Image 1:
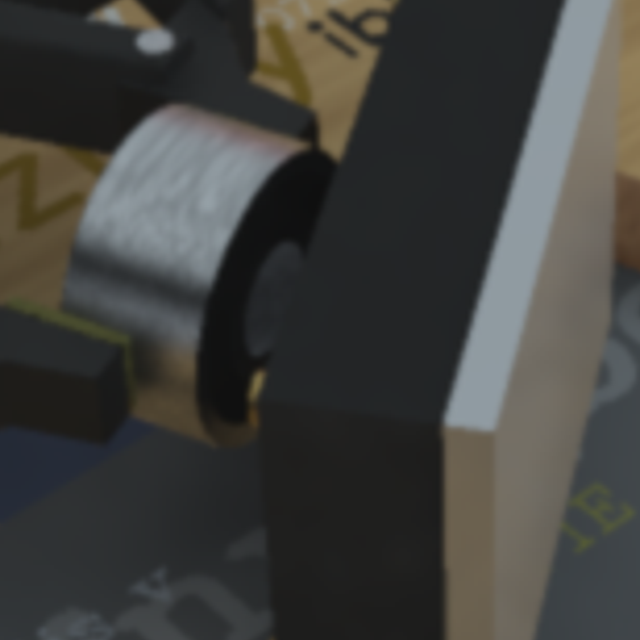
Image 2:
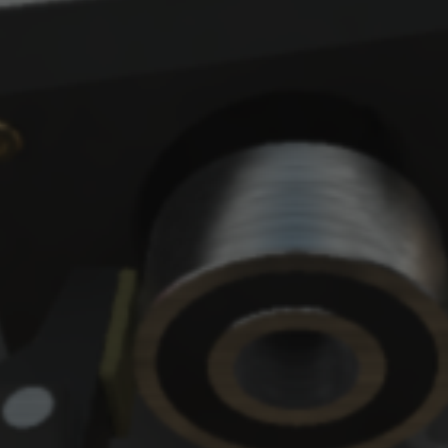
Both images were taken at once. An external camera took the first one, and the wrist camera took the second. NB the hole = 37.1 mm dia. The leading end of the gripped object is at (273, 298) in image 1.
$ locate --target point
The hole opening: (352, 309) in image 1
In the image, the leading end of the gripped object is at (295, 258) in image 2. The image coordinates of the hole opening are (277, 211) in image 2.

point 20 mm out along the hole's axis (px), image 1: (185, 286)
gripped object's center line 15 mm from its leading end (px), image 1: (162, 260)
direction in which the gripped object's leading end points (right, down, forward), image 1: [0.91, 0.31, -0.26]
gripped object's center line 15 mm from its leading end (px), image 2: (296, 351)
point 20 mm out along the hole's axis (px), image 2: (319, 319)
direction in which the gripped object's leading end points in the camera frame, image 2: [0.01, -0.60, 0.80]
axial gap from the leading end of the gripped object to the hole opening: 9.4 mm
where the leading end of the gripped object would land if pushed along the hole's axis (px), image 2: (277, 211)
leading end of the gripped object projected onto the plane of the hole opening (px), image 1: (352, 309)
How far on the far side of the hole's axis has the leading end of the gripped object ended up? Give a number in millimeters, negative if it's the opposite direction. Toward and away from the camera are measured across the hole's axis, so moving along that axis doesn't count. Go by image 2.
0.0
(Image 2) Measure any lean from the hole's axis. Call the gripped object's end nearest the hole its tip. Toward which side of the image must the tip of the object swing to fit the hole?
Left
